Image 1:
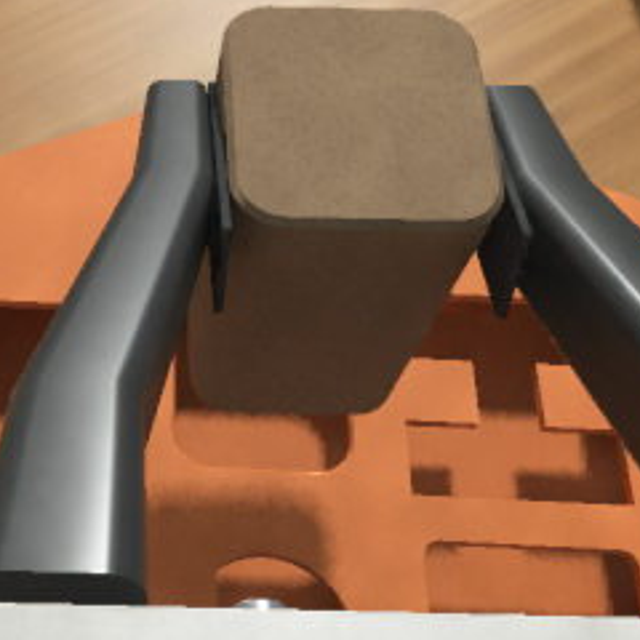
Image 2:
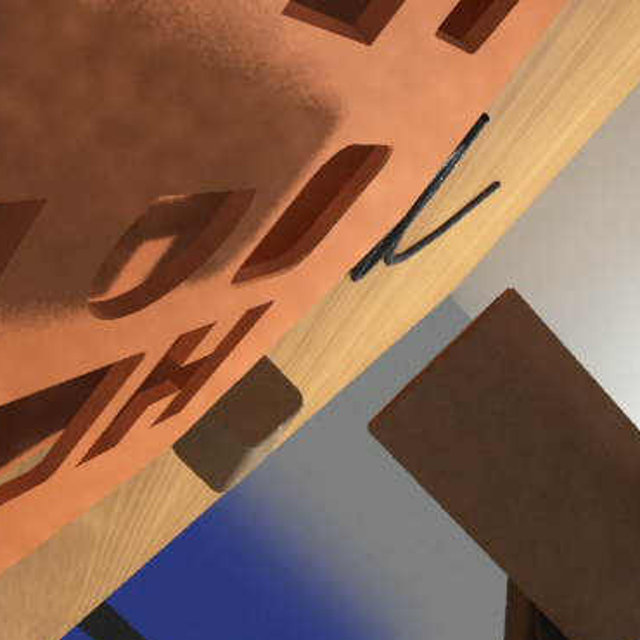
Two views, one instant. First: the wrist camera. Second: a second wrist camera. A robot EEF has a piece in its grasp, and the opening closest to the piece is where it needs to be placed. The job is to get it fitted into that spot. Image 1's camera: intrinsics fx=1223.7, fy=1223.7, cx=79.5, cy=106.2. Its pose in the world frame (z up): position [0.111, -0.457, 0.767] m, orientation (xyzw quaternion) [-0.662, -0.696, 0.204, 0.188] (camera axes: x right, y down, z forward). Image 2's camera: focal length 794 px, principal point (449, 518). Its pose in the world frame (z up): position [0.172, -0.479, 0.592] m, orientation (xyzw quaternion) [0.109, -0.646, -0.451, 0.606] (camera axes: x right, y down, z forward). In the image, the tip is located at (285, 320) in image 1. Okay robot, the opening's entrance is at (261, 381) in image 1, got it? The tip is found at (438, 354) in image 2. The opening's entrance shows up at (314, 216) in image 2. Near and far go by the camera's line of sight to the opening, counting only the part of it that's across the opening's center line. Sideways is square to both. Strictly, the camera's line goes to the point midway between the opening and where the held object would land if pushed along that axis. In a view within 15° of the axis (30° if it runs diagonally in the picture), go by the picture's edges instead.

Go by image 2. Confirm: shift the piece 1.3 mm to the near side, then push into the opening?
No. That move goes the wrong way. Shift the piece 1.3 mm to the far side. Then slide it straight in.
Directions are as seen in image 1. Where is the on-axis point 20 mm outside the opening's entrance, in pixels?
(275, 339)
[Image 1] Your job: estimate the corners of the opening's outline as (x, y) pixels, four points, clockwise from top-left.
(175, 297), (342, 305), (354, 472), (174, 463)
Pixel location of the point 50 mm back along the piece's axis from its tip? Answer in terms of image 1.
(343, 150)
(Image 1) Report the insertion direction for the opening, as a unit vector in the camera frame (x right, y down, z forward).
[0.01, 0.53, 0.85]
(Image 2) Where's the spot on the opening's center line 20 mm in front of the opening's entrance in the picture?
(395, 304)
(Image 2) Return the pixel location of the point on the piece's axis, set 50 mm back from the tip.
(623, 553)
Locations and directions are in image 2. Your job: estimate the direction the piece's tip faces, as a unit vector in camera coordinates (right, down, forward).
[-0.69, -0.71, -0.17]
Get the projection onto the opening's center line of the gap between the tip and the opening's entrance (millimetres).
31.5 mm
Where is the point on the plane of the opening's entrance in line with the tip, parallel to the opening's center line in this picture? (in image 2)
(311, 216)
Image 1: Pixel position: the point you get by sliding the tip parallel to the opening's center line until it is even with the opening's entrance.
(261, 389)
